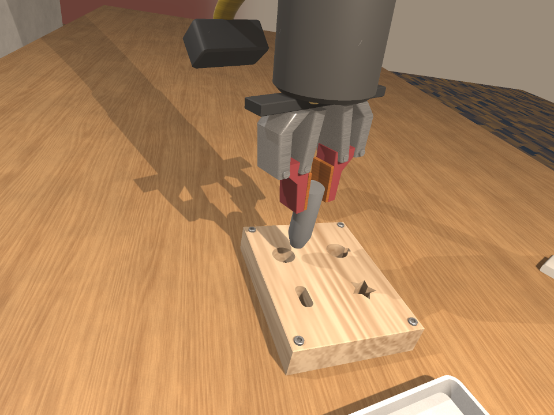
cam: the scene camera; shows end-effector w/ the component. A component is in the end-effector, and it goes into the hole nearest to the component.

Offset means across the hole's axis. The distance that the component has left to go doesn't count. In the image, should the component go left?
Yes
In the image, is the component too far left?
No
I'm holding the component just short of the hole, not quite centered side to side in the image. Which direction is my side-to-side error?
Rightward.
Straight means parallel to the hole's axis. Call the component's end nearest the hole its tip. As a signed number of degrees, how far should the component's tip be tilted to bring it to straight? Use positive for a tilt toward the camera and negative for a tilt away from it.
+5°
